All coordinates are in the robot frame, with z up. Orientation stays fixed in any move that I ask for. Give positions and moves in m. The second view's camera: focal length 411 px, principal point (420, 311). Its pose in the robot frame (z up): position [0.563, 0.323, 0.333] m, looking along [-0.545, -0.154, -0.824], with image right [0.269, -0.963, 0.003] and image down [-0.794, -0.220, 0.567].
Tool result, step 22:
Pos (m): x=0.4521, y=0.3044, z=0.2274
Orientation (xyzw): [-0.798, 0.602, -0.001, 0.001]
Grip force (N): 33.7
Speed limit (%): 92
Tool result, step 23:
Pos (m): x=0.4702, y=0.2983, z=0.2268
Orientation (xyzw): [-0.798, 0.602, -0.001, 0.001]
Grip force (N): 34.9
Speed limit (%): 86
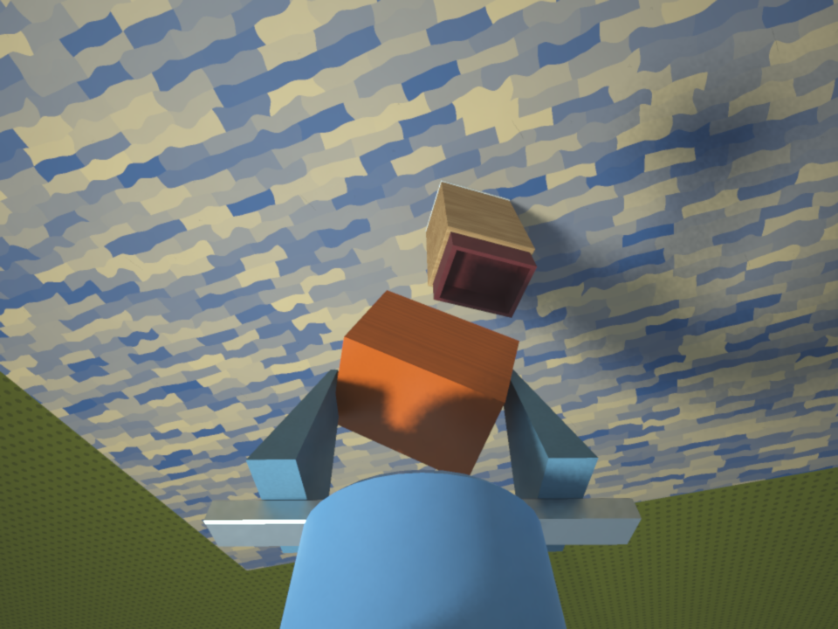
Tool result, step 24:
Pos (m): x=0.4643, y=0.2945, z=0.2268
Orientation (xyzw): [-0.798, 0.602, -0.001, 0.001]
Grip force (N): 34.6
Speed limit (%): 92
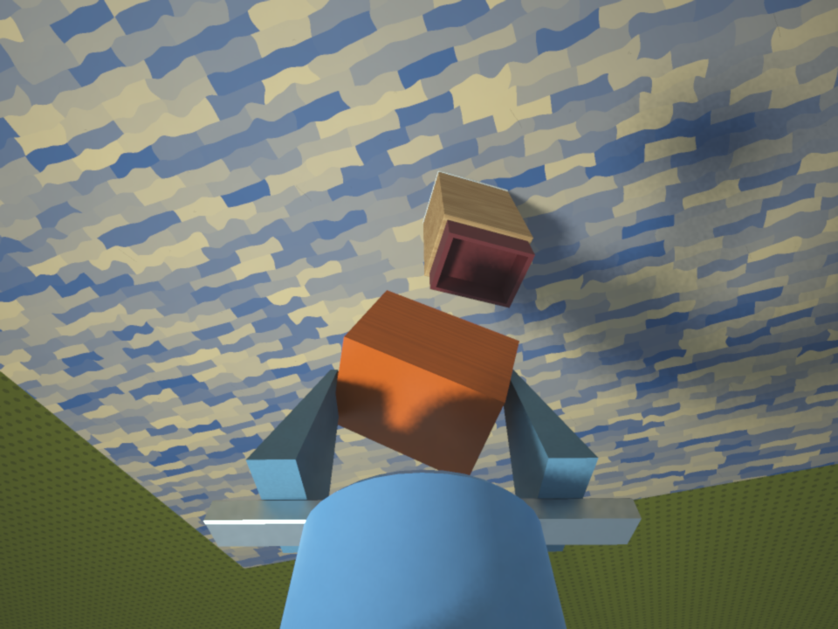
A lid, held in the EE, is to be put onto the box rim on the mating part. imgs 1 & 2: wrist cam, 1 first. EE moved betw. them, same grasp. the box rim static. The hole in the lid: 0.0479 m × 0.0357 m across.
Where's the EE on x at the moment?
0.4643
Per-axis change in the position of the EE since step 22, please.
x=0.0122, y=-0.0099, z=-0.0006
